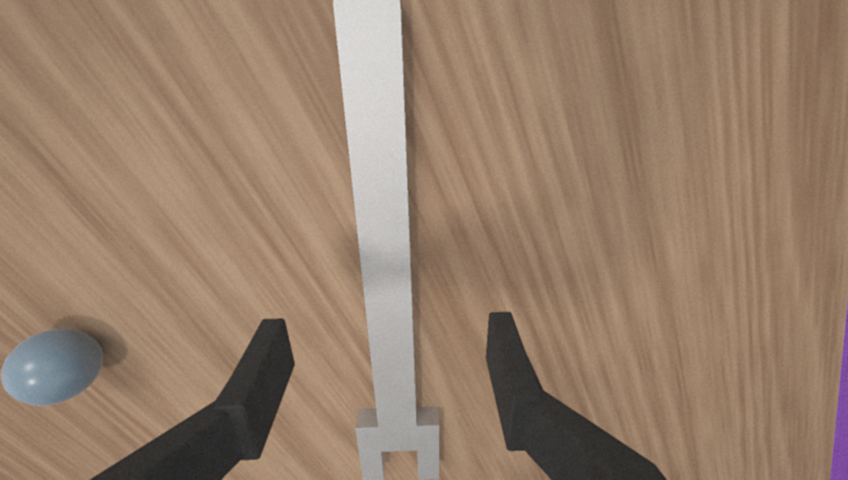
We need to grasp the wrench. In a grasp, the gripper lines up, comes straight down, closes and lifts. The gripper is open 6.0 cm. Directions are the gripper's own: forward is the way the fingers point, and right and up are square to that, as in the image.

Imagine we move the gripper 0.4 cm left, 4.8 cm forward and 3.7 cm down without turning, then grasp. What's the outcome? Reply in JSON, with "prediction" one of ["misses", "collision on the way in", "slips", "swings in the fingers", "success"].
{"prediction": "success"}
